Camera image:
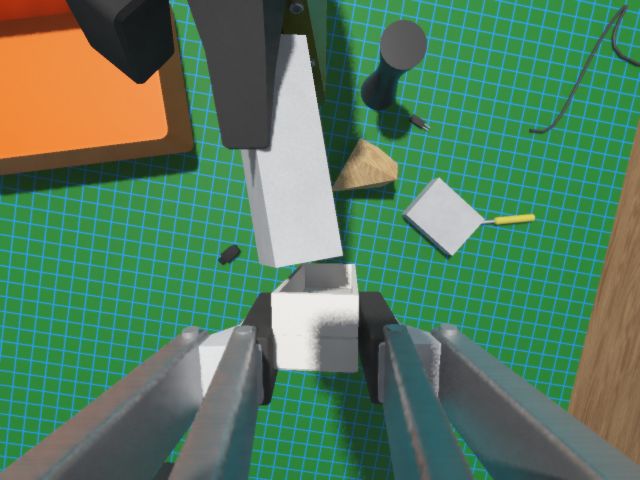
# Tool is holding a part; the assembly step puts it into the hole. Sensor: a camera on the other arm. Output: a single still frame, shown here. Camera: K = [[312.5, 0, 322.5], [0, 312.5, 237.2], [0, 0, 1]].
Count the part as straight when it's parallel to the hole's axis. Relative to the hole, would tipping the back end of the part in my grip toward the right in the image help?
Yes
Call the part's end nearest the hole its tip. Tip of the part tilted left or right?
Right
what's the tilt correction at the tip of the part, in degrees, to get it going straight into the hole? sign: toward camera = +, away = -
-5°
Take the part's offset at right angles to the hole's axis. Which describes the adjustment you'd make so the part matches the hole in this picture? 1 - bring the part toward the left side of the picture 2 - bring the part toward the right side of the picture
2
